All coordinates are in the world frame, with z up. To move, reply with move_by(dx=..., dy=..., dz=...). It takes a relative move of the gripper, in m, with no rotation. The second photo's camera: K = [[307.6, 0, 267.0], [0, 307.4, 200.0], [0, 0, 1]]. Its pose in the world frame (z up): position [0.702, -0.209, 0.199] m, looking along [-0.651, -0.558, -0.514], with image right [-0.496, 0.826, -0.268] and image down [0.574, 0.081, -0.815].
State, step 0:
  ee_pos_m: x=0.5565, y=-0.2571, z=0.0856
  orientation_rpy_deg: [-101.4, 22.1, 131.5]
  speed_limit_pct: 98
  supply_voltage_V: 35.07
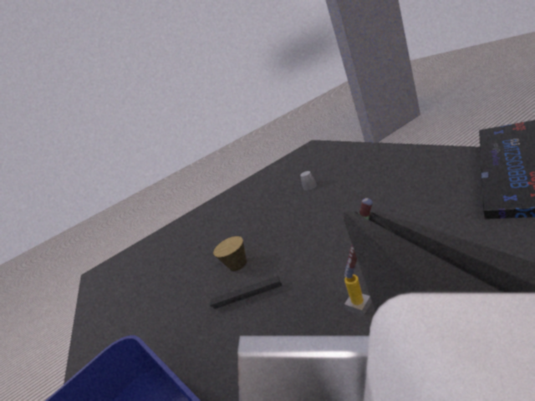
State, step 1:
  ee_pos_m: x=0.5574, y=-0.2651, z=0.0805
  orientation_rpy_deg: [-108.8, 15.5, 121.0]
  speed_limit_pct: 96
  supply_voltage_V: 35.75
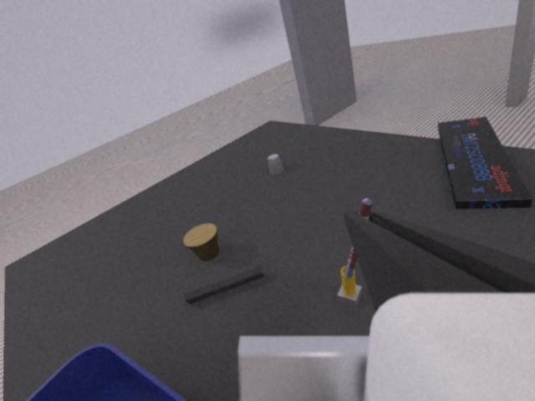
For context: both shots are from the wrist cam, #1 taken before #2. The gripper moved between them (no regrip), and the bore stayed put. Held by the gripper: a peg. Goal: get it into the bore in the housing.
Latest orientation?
[-108.8, 15.5, 121.0]
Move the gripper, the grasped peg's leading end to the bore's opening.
move_by(dx=-0.0048, dy=-0.0021, dz=-0.0005)
